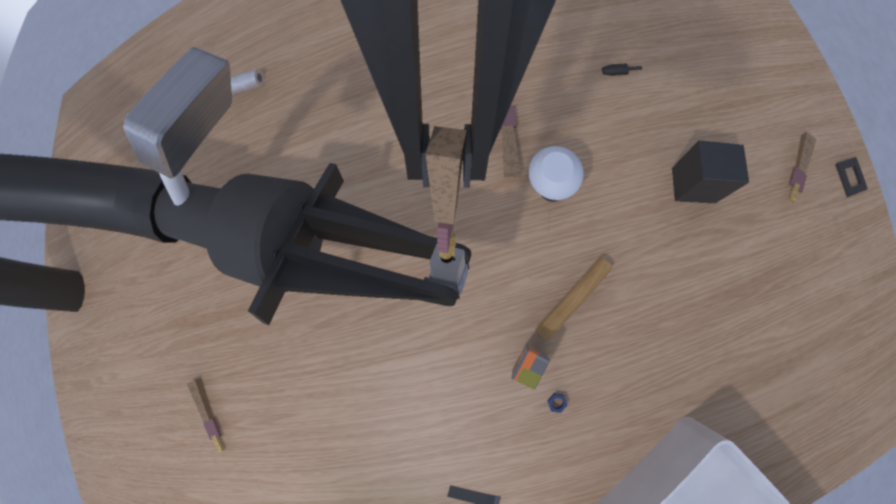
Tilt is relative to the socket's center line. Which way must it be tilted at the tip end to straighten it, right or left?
right

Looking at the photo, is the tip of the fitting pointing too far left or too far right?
It's pointing too far left.

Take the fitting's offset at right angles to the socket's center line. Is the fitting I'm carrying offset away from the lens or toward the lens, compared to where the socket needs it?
It's offset toward the lens.

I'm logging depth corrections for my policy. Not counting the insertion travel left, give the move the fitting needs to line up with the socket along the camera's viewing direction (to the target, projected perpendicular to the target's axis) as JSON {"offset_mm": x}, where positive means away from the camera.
{"offset_mm": 3.0}

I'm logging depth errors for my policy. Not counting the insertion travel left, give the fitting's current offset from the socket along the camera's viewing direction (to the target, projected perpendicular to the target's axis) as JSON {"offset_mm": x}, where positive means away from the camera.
{"offset_mm": -3.0}

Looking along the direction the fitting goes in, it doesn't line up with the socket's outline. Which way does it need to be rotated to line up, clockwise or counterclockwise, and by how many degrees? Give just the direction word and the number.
clockwise 7.1

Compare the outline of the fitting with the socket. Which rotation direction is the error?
Counterclockwise

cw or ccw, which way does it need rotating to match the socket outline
cw
